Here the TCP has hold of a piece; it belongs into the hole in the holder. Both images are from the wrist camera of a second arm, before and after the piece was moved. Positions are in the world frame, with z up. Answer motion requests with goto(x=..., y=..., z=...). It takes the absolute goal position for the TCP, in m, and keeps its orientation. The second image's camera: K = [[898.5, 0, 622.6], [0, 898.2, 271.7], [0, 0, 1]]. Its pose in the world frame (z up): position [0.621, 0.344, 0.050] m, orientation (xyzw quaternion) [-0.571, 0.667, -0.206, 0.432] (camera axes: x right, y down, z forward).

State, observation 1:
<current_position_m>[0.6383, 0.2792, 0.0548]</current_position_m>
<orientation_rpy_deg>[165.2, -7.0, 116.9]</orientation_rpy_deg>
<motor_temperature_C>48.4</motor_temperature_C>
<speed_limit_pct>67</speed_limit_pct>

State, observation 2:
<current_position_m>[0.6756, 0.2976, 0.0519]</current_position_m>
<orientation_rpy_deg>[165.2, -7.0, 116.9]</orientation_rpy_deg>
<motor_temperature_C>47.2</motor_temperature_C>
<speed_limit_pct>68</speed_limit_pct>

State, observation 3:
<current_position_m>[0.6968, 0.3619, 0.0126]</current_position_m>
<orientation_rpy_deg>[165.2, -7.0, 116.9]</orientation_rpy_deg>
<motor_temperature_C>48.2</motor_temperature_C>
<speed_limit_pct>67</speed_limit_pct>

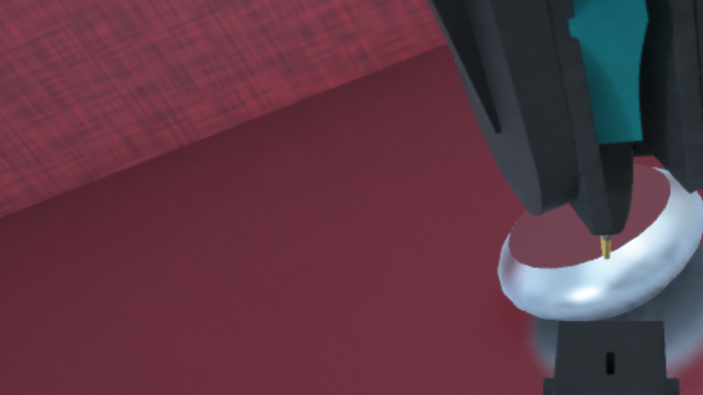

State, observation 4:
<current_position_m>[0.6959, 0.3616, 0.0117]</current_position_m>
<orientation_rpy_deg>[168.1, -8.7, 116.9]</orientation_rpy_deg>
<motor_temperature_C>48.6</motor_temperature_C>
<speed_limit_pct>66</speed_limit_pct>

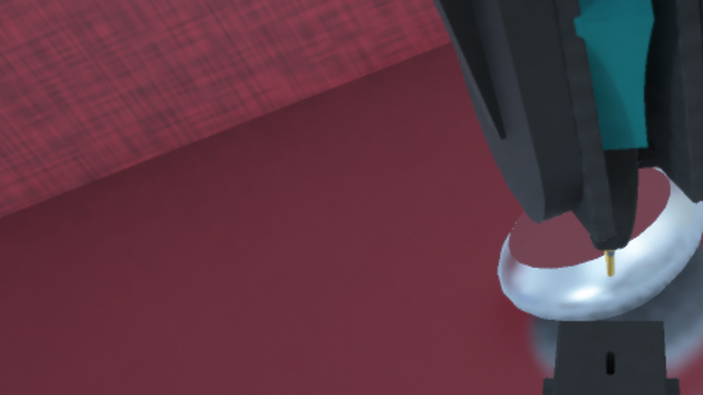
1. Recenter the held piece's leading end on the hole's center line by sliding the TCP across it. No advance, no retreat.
goto(x=0.6959, y=0.3616, z=0.0117)

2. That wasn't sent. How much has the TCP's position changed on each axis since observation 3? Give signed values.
[-0.0009, -0.0003, -0.0009]

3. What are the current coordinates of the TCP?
[0.6959, 0.3616, 0.0117]
